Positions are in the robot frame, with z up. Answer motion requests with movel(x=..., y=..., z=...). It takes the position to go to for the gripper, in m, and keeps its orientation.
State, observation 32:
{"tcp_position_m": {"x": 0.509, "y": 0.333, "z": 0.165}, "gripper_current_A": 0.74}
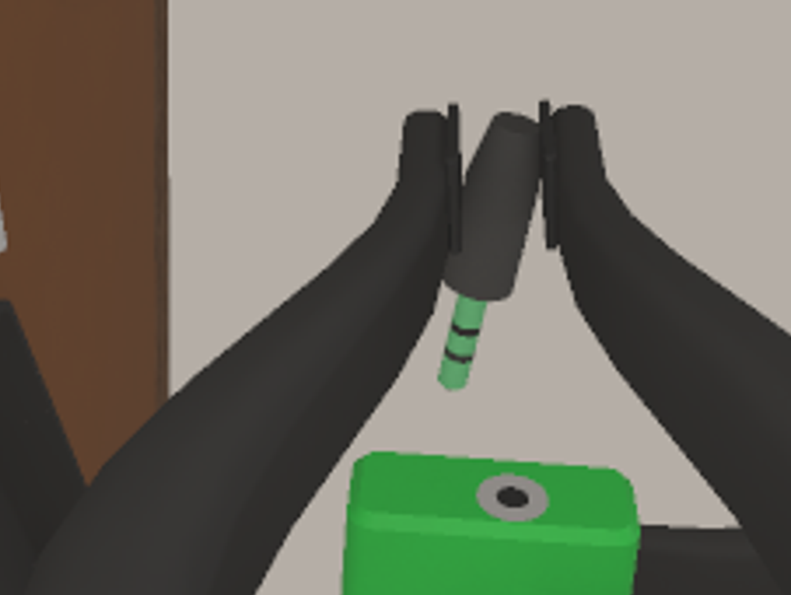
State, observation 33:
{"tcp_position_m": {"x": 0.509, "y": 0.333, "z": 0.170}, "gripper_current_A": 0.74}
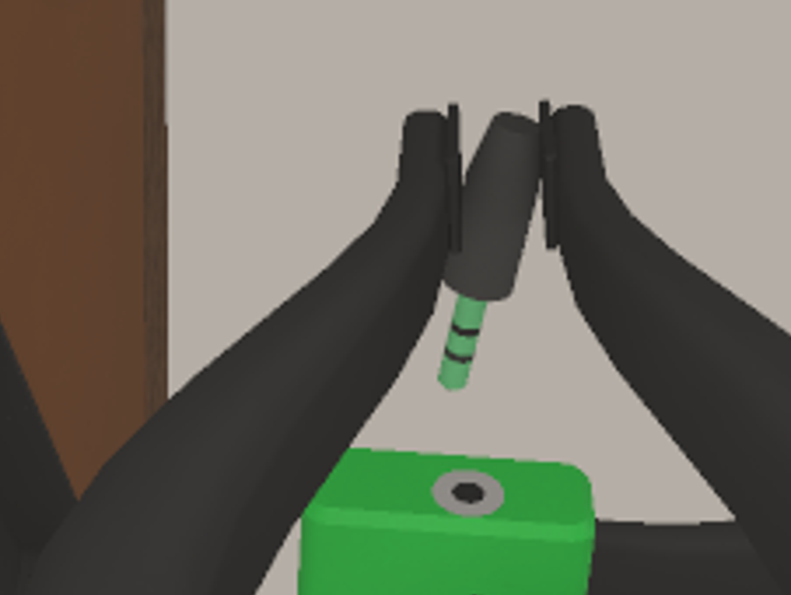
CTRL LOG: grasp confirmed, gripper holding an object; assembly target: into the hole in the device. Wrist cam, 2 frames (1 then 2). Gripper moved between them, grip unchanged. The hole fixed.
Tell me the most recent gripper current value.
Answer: 0.74 A
